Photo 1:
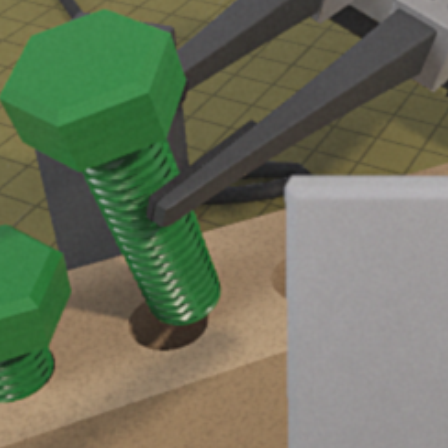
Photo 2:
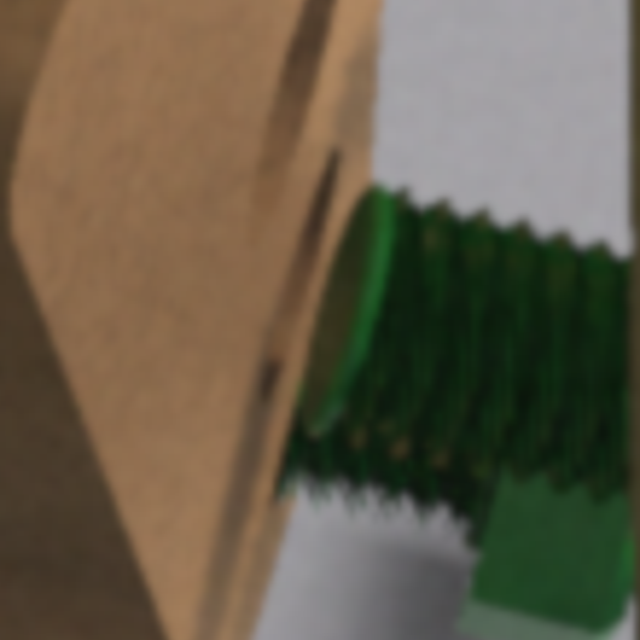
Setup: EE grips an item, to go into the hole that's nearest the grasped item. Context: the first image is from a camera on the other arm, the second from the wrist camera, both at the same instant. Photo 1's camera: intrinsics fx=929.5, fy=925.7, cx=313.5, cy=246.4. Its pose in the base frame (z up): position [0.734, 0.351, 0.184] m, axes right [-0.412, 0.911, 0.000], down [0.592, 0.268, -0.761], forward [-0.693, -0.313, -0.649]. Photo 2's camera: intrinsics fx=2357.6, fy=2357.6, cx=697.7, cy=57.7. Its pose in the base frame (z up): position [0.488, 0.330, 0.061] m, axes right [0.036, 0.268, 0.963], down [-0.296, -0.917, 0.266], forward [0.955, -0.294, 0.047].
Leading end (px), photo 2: (335, 304)
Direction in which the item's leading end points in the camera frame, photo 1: [0.16, 0.64, 0.75]
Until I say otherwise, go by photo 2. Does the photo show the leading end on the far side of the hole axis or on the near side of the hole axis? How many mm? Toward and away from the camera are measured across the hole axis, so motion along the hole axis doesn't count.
5.4 mm to the near side
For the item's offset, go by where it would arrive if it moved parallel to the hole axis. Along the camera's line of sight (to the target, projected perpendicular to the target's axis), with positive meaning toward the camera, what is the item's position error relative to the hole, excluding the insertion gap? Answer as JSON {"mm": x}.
{"mm": 5.4}
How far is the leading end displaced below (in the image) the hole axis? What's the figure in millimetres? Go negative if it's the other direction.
+1.2
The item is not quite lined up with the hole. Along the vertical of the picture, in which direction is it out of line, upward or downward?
Downward
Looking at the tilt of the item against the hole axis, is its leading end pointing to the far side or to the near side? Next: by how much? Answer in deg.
13° to the near side
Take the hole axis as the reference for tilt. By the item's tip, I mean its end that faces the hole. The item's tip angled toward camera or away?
toward
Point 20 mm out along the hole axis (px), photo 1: (158, 248)
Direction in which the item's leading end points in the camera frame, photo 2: [-0.93, -0.27, -0.26]
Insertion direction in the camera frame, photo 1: [0.00, 0.76, 0.65]
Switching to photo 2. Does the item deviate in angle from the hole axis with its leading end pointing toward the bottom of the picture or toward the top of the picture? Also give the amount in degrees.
1° down
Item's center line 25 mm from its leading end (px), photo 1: (151, 216)
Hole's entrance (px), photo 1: (168, 321)
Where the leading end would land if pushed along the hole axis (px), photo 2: (288, 291)
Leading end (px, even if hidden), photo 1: (185, 296)
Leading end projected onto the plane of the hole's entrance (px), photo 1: (187, 306)
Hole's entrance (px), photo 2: (301, 274)
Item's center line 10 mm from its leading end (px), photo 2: (494, 344)
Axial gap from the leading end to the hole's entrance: 2.9 mm
